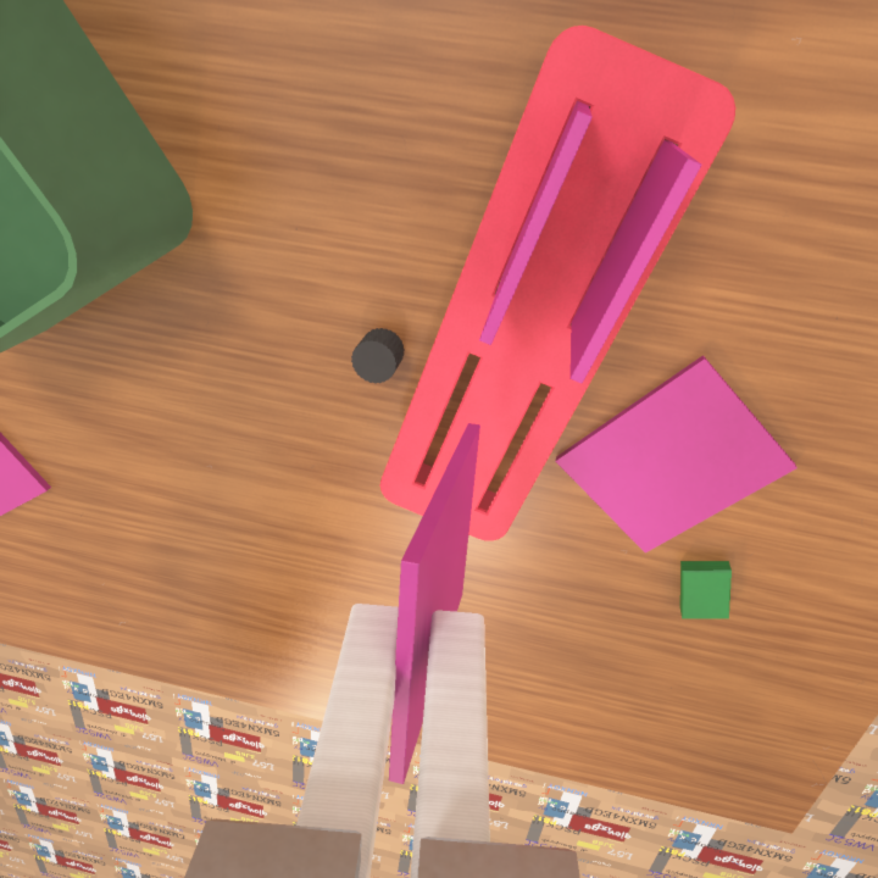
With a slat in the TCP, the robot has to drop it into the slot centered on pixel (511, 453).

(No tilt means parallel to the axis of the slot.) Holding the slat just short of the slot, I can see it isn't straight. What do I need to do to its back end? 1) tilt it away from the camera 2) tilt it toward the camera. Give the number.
1

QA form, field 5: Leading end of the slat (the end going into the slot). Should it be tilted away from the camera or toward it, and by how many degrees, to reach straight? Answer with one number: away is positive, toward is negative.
-6°

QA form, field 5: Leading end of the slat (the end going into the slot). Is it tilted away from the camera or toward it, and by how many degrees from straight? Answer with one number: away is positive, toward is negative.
6°

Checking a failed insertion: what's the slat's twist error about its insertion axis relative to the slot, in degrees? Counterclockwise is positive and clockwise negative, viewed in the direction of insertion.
17°

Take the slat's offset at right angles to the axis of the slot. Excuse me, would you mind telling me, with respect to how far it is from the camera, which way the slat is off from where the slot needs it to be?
Too near the camera

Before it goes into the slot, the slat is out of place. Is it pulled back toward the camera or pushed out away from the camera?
Pulled back

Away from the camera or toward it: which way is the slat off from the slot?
toward

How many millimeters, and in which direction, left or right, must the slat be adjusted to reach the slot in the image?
10.7 mm, right

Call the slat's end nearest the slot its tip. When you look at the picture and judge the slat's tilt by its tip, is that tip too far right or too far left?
The tip is too far right.

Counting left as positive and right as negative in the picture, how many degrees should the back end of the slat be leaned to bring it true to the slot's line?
-3°

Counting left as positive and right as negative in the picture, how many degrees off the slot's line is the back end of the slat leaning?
3°
